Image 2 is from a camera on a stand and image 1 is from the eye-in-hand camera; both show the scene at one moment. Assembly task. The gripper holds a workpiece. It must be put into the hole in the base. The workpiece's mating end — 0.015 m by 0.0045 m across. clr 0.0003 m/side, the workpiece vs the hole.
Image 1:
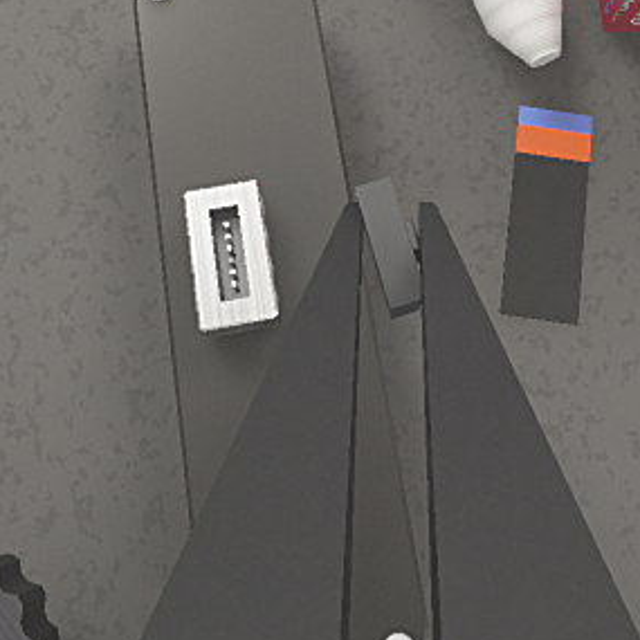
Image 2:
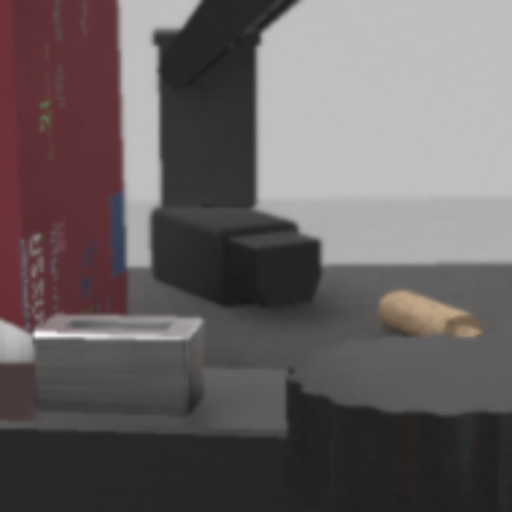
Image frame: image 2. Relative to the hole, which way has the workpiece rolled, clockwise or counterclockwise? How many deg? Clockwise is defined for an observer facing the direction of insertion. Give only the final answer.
6° counterclockwise
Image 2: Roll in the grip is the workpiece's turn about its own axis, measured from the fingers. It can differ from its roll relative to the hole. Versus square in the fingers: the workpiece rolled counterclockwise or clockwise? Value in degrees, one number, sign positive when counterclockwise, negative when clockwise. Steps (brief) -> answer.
Across its bottom, its midline runs from [161, 203] to [257, 204]
Square in the fingers, that would run from [165, 200] to [254, 207]
So it's rolled about 17° counterclockwise
Answer: +17
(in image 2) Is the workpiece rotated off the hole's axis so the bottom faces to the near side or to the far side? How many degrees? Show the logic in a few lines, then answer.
If it were straight, the workpiece would be seen about 80° from end-on
It's seen about 77° from end-on
Its rear end leans 80 - 77 = 3° to the near side, so its bottom points to the far side
Answer: 3° to the far side
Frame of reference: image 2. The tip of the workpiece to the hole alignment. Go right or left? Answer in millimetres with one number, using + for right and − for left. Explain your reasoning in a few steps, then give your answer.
Bottom at [209, 203], hole at [118, 325]
Gap along the axis ≈ 13.9 mm
Pushed straight in, it lands at [211, 290]
Its miss has a component of 93.3 px right
Scale that way ≈ 6.51 px/mm
Offset = 93.3 / 6.51 = 14.3 mm
Answer: -14.3
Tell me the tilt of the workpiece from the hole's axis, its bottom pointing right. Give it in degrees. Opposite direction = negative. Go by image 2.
0
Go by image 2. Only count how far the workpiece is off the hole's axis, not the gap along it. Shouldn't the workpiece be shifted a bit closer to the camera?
Yes
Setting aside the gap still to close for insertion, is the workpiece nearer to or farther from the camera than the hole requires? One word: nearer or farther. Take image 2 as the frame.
farther
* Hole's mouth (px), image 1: [229, 252]
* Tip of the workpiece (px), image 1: [390, 267]
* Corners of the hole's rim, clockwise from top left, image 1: [208, 209], [238, 204], [250, 296], [220, 302]
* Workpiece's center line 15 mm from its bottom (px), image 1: [390, 253]
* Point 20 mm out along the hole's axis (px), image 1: [217, 230]
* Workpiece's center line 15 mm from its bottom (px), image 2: [208, 109]
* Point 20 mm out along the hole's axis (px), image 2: [114, 192]
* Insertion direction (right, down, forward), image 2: [0.02, 0.96, 0.27]
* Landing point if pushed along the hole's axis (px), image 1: [386, 280]
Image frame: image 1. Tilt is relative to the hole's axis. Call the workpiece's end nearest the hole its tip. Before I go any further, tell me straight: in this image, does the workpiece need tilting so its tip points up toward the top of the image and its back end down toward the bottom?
No
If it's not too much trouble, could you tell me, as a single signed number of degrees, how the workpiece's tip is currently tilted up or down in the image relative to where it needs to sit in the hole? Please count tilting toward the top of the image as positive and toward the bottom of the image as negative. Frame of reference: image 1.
+2°
